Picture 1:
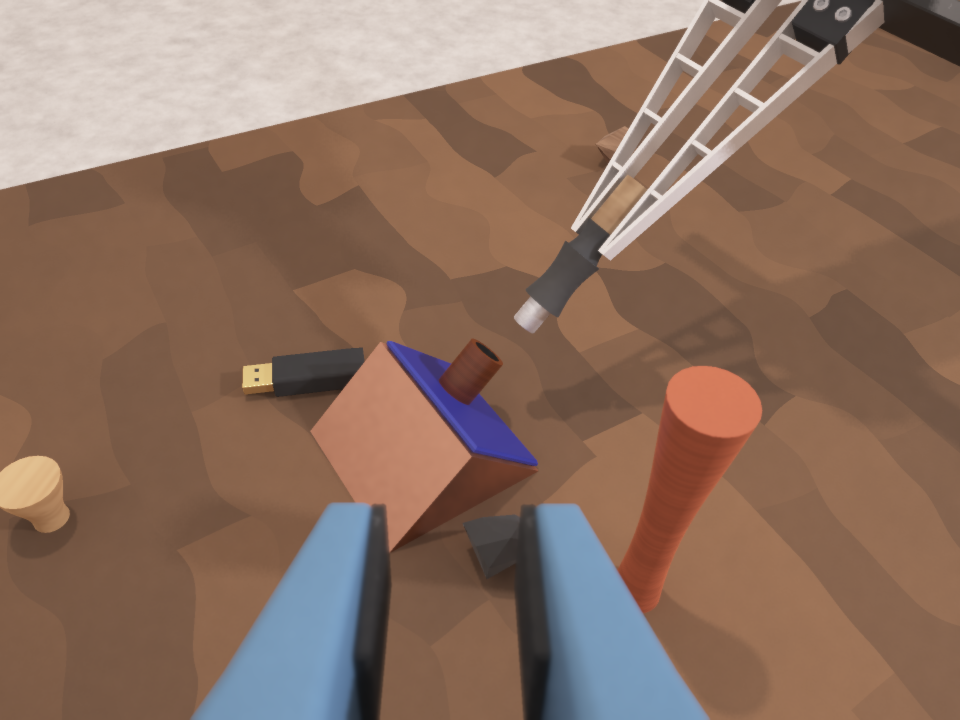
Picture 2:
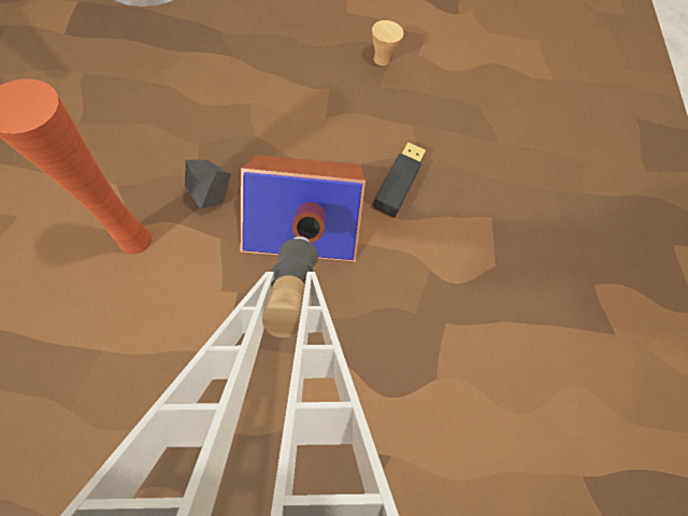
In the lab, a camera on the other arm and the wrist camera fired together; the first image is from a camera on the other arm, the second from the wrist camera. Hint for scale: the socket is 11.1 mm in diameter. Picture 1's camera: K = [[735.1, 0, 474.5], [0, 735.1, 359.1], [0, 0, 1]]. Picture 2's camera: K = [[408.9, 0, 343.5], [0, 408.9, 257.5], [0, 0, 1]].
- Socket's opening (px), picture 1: [487, 351]
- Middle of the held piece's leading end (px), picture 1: [523, 325]
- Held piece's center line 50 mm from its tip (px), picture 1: [612, 218]
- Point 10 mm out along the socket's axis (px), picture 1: [504, 331]
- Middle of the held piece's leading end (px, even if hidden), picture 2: [300, 246]
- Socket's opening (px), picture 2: [308, 227]
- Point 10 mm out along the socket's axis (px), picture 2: [307, 234]
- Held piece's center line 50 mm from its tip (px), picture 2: [287, 298]
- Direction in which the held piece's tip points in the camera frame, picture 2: [-0.02, -0.36, 0.93]
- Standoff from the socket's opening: 16 mm
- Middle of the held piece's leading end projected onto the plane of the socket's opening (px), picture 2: [302, 235]
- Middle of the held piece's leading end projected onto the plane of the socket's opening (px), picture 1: [496, 358]
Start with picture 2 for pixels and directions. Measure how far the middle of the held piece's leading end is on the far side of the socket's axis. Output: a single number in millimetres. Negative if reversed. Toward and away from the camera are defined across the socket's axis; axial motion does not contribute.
4
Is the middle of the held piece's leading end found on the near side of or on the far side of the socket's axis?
Far side
